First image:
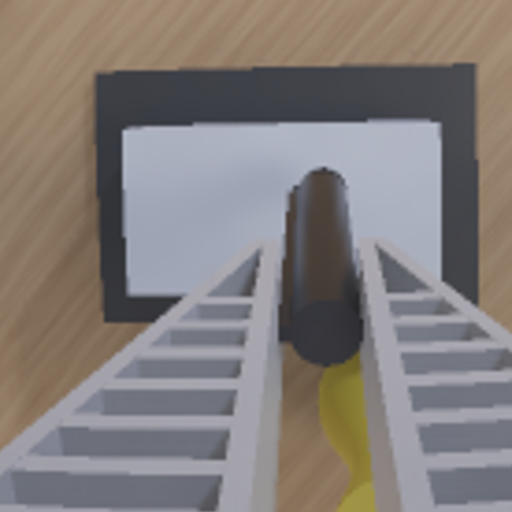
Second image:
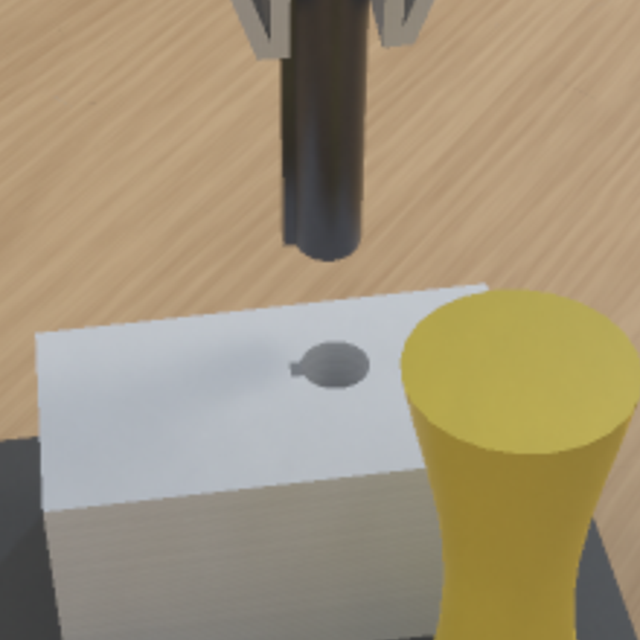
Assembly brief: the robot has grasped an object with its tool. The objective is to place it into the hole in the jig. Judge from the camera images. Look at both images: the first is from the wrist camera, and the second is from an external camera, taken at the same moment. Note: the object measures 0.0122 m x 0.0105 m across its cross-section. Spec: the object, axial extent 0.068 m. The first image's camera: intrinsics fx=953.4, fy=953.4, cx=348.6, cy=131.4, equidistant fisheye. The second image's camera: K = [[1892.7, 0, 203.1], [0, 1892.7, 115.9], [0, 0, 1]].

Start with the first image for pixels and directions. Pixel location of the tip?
[321, 195]

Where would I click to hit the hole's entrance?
[323, 191]

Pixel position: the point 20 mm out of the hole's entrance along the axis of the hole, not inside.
[324, 199]

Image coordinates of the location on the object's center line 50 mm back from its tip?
[325, 285]

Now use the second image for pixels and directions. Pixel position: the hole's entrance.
[334, 364]

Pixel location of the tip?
[327, 234]

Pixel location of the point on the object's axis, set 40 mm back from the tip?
[329, 47]

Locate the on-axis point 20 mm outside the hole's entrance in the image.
[332, 268]

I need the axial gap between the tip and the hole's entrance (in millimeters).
26 mm

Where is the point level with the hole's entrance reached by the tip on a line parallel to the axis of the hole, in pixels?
[330, 359]

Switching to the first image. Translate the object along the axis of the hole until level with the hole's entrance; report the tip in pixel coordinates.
[320, 185]

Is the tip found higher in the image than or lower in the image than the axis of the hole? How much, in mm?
Higher, 1 mm

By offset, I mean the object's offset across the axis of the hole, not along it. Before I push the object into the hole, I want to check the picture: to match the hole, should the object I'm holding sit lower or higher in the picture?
lower

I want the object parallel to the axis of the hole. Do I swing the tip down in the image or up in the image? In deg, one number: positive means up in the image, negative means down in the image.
-11

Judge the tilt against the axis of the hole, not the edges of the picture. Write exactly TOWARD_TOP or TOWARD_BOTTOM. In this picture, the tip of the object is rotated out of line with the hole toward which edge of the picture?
TOWARD_TOP

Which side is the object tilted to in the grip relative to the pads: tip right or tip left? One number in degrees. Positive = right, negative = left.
0
